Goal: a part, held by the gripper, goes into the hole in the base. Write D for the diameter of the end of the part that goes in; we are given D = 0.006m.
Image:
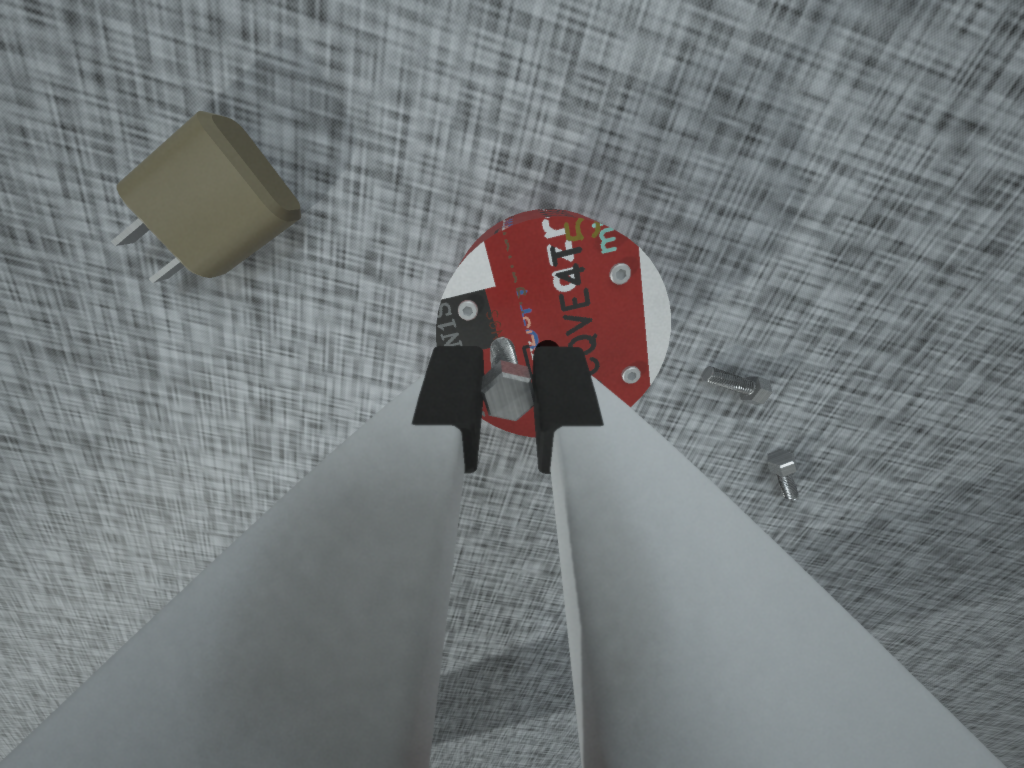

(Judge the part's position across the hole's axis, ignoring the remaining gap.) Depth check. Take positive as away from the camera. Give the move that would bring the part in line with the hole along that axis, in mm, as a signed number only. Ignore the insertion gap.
+9.7

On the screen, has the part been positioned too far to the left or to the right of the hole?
It has been positioned too far to the left.

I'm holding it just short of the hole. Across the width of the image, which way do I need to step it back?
To the right.

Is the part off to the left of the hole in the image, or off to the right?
It's off to the left.

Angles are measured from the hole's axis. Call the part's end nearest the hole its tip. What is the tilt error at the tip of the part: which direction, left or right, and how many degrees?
Left, 4.1°
